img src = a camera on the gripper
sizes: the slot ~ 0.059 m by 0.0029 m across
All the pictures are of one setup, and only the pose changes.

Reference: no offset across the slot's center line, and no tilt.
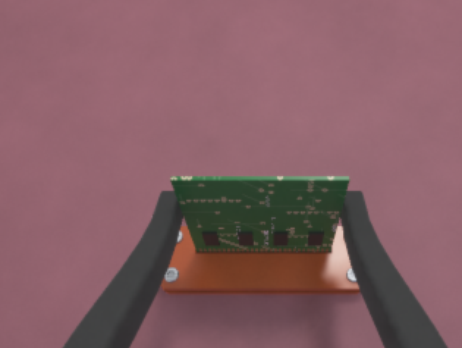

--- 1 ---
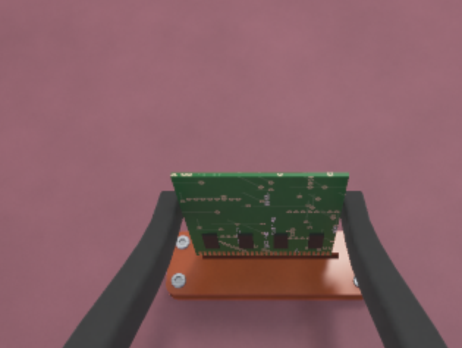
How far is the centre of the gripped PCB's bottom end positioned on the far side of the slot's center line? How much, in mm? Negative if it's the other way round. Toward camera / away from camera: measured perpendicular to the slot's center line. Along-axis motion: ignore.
0.1
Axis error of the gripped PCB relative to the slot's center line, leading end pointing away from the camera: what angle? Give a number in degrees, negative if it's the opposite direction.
-2.2
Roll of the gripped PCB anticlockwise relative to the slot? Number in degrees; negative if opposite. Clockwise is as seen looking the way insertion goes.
0.0

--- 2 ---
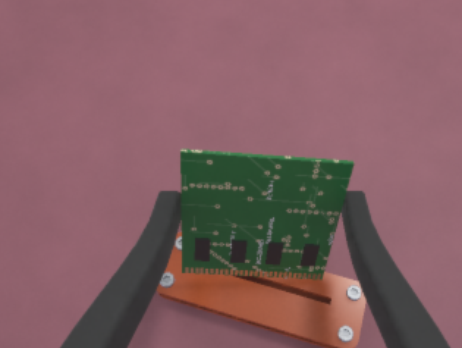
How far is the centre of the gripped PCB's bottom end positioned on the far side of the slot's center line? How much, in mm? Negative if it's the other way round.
1.3
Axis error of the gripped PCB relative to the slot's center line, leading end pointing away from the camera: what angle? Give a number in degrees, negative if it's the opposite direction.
-17.2
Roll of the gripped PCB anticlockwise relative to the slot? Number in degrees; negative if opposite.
16.3

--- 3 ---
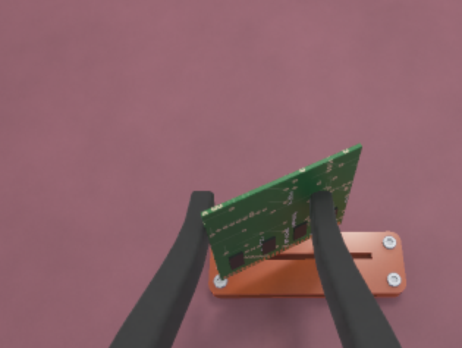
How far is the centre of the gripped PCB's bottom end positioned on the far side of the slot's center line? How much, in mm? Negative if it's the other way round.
-1.4
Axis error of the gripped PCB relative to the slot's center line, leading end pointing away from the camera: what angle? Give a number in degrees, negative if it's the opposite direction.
-3.3
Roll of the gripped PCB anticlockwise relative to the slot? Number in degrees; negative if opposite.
26.1

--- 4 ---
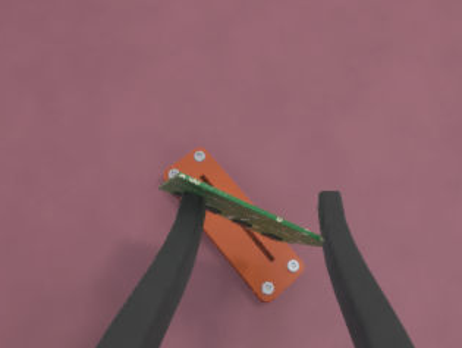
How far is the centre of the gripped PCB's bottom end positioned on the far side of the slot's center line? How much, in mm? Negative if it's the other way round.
-10.5
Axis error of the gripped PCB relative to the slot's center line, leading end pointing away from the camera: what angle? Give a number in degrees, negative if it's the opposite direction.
15.9
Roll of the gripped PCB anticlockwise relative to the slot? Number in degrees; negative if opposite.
29.2

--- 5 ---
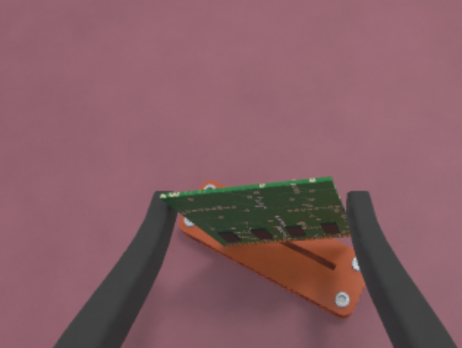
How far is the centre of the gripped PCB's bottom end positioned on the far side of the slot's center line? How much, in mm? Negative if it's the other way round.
-4.3
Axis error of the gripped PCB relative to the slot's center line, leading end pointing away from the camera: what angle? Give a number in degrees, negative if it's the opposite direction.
2.0
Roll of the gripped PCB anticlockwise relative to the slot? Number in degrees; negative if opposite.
28.9

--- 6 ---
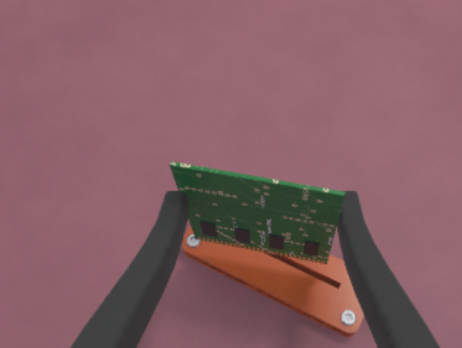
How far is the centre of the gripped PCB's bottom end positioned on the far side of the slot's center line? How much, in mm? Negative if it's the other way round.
-0.9
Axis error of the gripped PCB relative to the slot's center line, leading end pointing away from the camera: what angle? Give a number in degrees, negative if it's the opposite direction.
0.0
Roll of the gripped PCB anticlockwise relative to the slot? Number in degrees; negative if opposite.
15.3

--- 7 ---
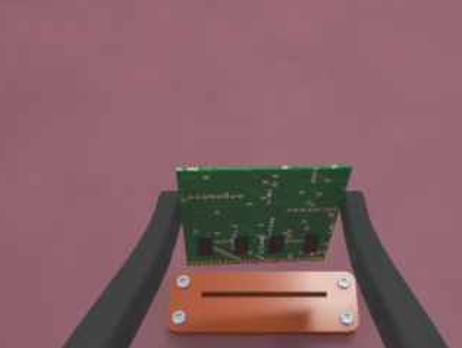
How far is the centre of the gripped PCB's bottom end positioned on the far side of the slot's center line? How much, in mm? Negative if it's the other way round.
2.7
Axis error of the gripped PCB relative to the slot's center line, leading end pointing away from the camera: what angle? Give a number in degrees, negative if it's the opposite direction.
-3.0
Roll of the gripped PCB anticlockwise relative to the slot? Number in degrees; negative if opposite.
4.4
